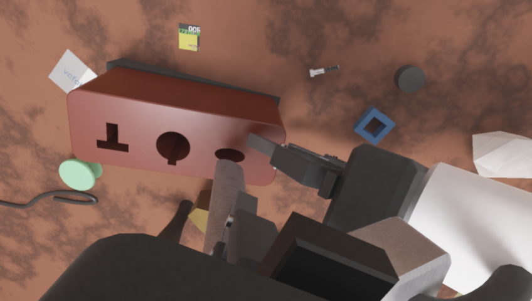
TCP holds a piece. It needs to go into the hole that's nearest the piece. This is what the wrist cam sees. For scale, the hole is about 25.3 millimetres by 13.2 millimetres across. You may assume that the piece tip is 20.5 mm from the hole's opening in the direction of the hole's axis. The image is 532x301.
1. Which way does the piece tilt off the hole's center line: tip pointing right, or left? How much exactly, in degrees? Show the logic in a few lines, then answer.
Tip at [229, 167]
50 mm back along its center line: [229, 195]
If it were straight, that would be at [226, 210]
The difference has a component of 1.8 px right
At about 1.69 px/mm, that's 1.8 / 1.69 = 1.1 mm
Its rear end leans asin(1.1 / 50) = 1° that way, so its tip points left
Answer: left, 1 degree
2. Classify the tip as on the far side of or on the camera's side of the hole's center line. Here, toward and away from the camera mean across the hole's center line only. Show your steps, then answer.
Tip at [229, 167], hole at [229, 155]
Gap along the axis ≈ 20.5 mm
Pushed straight in, it lands at [230, 153]
Its miss has a component of 1.7 px towards the camera
Scale that way ≈ 1.05 px/mm
Offset = 1.7 / 1.05 = 1.6 mm
Answer: camera's side
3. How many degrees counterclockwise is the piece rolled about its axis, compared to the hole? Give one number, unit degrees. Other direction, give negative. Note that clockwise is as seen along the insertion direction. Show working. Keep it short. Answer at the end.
Across its tip, its midline runs from [216, 161] to [243, 171]
Matched to the hole, that would run from [215, 164] to [243, 169]
So it's rolled about 13° clockwise
Answer: -13
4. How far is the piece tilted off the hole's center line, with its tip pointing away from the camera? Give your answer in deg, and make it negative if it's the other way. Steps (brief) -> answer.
If it were straight, the piece would be seen about 32° from end-on
It's seen about 20° from end-on
Its rear end leans 32 - 20 = 12° towards the camera, so its tip points away from the camera
Answer: 12
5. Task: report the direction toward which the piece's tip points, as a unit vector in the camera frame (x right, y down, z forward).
[-0.12, -0.28, 0.95]
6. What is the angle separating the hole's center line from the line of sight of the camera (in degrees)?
30 degrees
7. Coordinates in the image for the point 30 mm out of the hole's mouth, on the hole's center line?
[228, 175]
